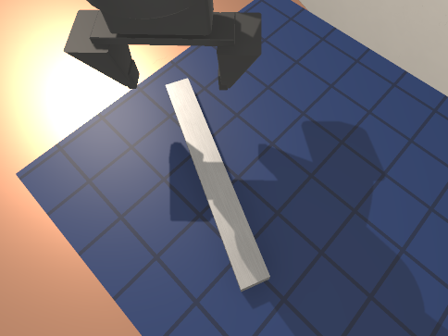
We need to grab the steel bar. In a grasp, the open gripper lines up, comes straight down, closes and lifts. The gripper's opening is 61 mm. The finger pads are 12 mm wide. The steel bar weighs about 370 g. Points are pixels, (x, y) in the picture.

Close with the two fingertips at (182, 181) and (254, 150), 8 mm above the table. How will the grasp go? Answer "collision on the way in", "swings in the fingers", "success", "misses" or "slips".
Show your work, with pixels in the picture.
Way in: clear.
The fingers overlap it by 5 mm from their tips.
Width at the pads: 20 mm
Once gripped, the pads press on it head-on.
Weight: about 370 g
Center of mass: (210, 170), 1 mm horizontally from the middle of where it's gripped
The pads can hold that.
Answer: success
